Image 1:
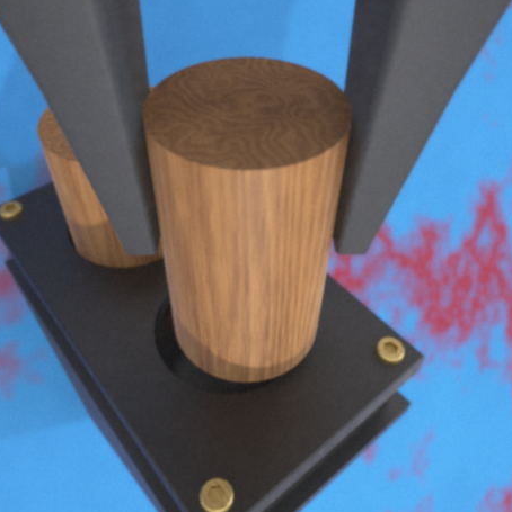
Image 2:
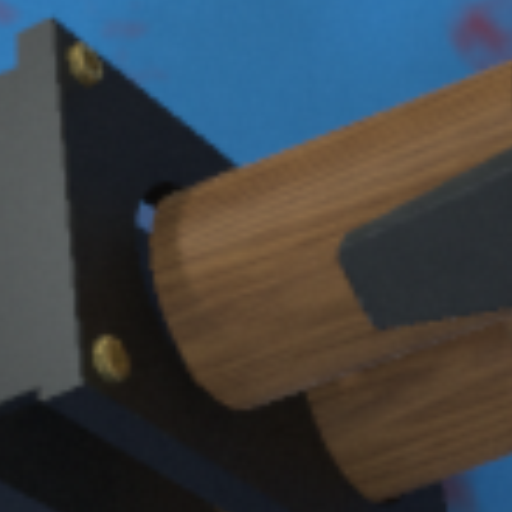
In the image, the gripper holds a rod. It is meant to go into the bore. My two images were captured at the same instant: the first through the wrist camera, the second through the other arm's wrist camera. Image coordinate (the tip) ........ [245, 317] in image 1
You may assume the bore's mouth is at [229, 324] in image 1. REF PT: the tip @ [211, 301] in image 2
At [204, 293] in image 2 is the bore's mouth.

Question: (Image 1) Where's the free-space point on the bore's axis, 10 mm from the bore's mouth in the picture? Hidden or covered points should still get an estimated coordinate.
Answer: [228, 297]
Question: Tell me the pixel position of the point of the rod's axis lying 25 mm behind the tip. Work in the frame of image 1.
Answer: [246, 239]
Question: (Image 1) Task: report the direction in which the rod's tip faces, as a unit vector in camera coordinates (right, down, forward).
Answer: [0.00, 0.72, 0.70]
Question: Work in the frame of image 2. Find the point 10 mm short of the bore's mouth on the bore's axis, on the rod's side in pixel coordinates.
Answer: [265, 268]
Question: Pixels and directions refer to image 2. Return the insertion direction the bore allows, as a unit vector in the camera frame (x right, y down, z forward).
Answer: [-0.84, 0.35, 0.41]
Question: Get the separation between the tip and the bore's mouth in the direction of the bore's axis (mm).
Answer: 2
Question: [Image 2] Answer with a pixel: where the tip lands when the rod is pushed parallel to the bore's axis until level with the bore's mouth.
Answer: [198, 306]
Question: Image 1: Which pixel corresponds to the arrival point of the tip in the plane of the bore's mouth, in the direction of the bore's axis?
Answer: [245, 323]
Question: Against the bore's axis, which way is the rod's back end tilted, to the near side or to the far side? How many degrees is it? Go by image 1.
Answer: 2° to the far side
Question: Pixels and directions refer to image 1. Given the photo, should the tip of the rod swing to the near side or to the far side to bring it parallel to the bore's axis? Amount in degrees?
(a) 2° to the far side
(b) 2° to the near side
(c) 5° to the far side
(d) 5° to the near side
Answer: a
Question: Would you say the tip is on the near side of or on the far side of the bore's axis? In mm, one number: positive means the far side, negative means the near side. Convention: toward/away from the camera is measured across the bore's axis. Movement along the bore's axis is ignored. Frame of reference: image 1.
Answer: 0
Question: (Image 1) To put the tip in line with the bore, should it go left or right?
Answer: Left
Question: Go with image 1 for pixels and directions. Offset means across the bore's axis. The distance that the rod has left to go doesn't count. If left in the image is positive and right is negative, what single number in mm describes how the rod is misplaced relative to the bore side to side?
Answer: -4 mm
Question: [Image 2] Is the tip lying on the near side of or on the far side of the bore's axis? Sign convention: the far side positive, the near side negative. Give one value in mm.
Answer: -3
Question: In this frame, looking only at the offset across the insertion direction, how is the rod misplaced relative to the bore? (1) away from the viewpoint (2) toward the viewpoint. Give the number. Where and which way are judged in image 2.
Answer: 2
